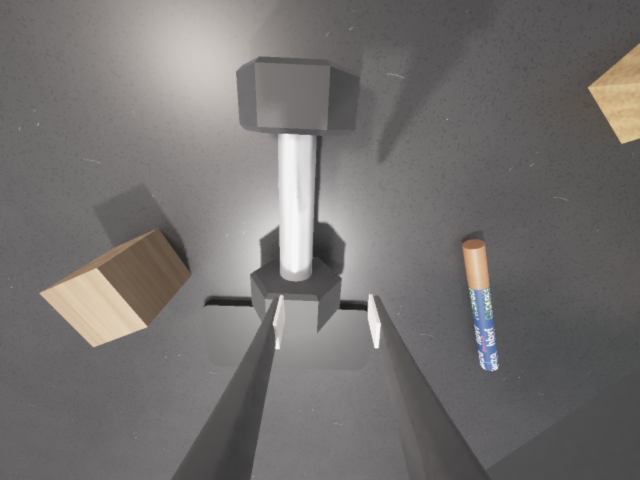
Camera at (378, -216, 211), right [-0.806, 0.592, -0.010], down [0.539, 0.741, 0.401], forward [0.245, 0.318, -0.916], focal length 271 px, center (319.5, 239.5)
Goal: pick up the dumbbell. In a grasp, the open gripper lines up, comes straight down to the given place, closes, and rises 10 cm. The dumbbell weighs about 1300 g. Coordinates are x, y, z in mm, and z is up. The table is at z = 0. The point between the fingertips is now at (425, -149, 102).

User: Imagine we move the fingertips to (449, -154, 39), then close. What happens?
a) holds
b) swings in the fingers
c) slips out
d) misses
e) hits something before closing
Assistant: c
